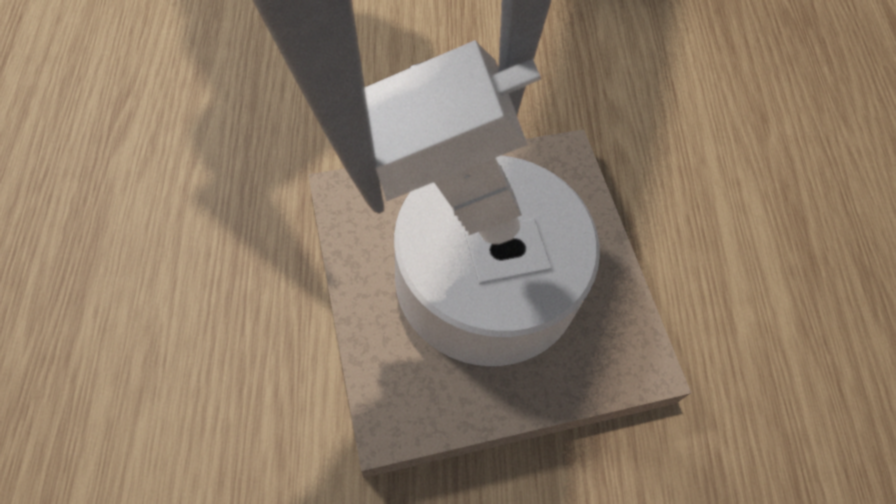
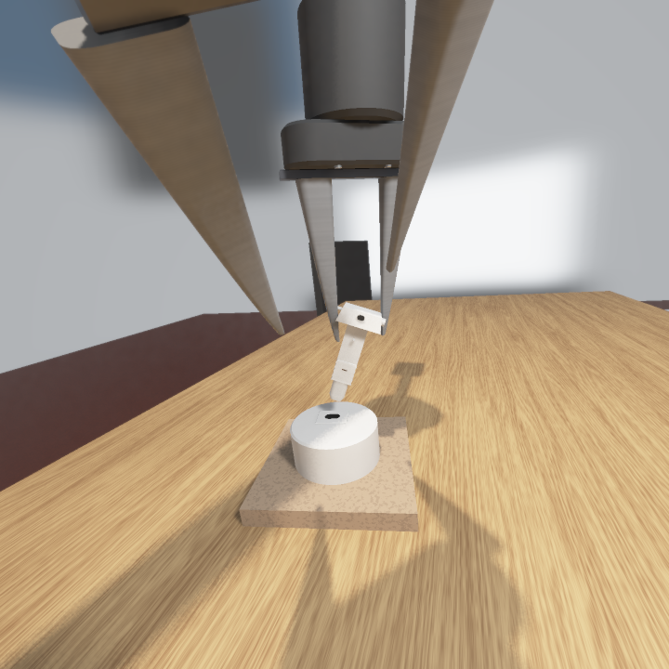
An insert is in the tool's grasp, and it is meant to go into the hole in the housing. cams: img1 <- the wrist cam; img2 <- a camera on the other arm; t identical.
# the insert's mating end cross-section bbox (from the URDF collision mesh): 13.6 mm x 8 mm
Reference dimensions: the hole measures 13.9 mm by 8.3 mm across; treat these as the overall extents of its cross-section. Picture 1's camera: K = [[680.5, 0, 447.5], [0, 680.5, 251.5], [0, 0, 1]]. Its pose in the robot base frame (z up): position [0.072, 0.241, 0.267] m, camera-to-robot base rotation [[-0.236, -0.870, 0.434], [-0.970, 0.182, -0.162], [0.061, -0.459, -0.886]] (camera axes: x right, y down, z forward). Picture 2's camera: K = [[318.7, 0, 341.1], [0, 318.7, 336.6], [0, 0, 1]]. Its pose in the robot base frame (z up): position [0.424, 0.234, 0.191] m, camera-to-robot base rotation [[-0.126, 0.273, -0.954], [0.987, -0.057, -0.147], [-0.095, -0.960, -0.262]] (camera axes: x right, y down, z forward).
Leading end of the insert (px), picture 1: (503, 233)
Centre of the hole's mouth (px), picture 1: (507, 249)
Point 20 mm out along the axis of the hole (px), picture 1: (516, 221)
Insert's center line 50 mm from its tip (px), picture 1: (464, 167)
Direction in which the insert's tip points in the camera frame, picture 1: [0.29, 0.34, 0.90]
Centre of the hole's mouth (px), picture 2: (332, 416)
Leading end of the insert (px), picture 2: (335, 398)
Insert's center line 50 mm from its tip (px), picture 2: (351, 346)
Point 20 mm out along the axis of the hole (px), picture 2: (330, 395)
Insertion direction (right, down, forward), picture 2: [0.09, 0.96, 0.26]
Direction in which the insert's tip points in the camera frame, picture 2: [-0.27, 0.92, 0.27]
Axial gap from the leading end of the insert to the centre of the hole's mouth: 16.0 mm
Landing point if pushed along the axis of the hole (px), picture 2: (337, 415)
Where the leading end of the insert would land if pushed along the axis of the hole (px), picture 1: (497, 255)
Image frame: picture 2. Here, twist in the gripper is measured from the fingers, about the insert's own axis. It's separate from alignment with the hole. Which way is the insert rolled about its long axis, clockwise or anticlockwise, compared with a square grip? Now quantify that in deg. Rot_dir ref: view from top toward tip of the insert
Clockwise, 22 degrees
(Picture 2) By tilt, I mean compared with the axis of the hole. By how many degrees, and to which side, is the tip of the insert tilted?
21° to the left
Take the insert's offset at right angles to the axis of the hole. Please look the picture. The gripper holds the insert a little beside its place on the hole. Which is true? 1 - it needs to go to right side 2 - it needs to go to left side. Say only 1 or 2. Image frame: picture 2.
2
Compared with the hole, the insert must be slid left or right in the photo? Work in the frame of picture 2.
Left
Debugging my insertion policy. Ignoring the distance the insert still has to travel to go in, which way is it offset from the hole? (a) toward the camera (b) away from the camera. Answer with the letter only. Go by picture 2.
b
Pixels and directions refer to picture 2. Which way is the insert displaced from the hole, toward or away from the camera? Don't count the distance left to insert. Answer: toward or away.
away
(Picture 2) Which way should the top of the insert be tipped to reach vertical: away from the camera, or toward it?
away
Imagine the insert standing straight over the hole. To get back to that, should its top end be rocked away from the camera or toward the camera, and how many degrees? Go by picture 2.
Away from the camera, 3 degrees.
